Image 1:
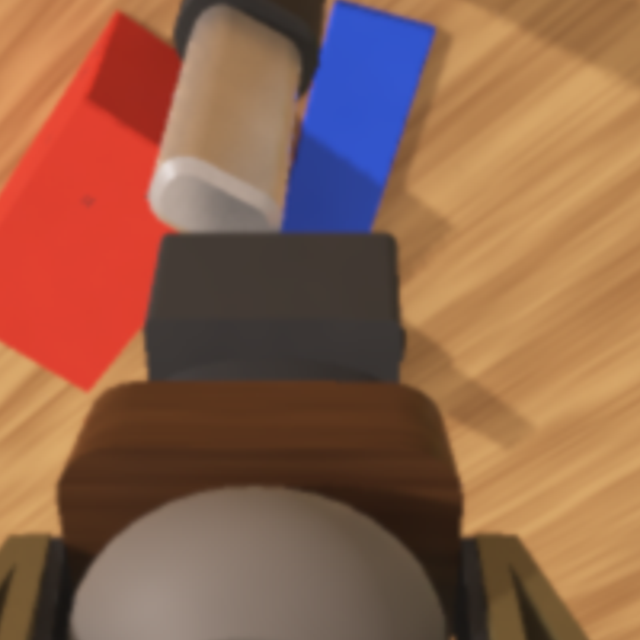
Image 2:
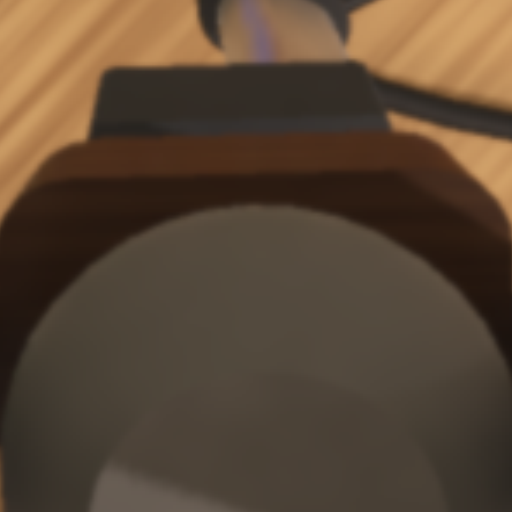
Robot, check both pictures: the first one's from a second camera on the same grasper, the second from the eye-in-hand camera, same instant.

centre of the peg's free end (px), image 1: x=214, y=215
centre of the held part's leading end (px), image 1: x=279, y=308
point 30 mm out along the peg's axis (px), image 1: x=188, y=351
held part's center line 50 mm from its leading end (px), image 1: x=260, y=609
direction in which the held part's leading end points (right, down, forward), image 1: [0.03, -0.69, 0.72]
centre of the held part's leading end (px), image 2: x=236, y=160
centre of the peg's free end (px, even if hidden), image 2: x=310, y=132
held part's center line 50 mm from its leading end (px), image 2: x=258, y=416
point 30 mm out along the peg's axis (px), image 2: x=345, y=238
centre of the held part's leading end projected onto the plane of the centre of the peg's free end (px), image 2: x=228, y=109
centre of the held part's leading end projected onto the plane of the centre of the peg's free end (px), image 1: x=287, y=237

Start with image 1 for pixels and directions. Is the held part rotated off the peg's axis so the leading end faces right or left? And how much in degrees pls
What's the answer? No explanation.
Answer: left, 1 degree

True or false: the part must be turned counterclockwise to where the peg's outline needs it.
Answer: False

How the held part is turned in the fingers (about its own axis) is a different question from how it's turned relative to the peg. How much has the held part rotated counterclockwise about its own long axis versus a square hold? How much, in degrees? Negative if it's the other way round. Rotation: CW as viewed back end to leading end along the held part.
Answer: 1

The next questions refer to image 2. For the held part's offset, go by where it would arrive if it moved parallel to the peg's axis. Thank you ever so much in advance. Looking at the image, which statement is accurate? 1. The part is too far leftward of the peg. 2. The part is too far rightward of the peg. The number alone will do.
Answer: 1

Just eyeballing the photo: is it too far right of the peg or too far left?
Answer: It's too far left.
